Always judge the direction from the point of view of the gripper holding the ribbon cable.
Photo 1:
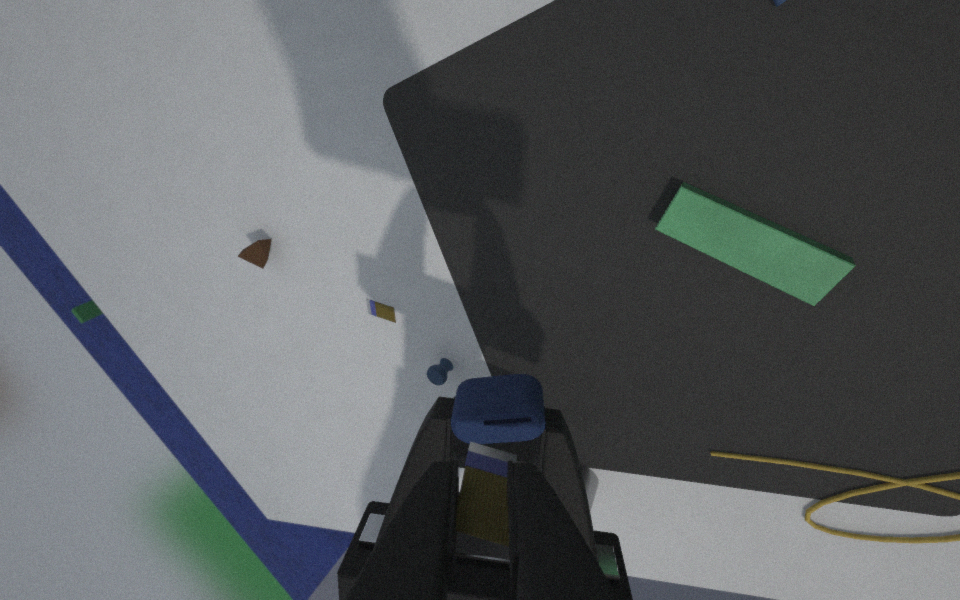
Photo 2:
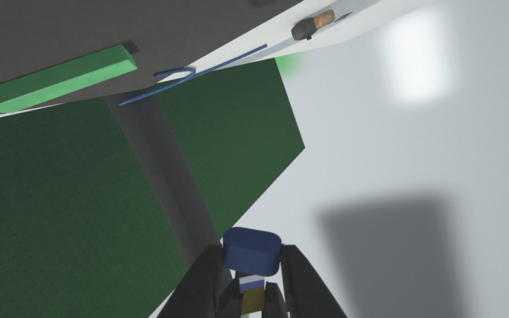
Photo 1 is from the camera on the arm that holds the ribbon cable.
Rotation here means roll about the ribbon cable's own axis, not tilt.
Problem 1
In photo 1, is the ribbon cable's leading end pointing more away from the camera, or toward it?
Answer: Away
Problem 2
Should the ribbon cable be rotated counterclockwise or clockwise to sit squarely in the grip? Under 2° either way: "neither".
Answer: Counterclockwise
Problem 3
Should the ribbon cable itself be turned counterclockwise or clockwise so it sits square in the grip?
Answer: Counterclockwise
